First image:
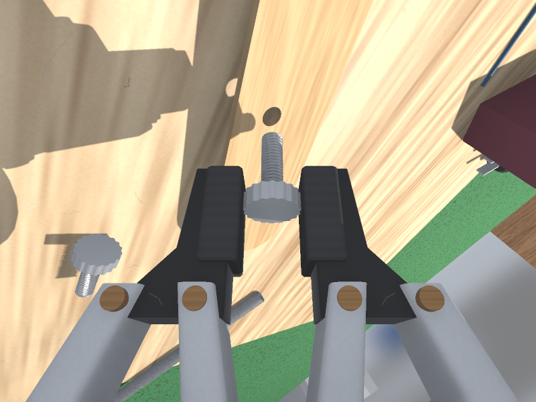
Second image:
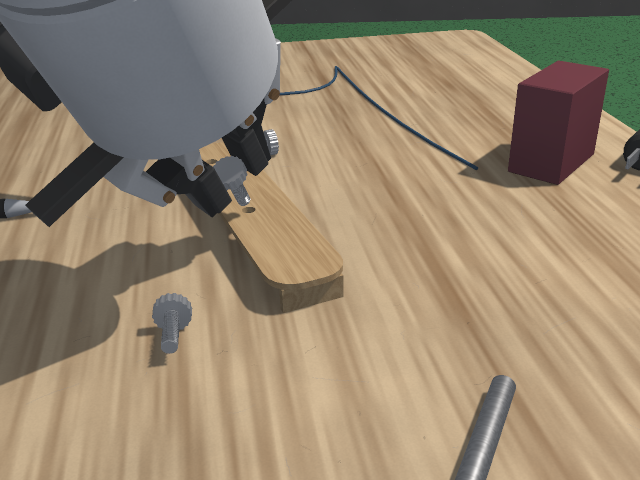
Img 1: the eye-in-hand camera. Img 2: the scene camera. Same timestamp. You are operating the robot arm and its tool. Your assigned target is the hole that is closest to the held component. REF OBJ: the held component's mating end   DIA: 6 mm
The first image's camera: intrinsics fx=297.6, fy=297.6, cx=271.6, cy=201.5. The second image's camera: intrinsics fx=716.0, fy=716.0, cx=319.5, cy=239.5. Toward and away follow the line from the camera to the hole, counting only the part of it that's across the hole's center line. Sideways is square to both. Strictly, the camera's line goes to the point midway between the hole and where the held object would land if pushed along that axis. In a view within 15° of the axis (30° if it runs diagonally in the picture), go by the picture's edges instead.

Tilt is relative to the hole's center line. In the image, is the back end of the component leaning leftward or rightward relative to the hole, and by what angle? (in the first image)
Leftward, 30°

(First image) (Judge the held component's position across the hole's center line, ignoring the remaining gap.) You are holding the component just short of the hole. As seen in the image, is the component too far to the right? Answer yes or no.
No

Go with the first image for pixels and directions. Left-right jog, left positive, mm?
-4 mm
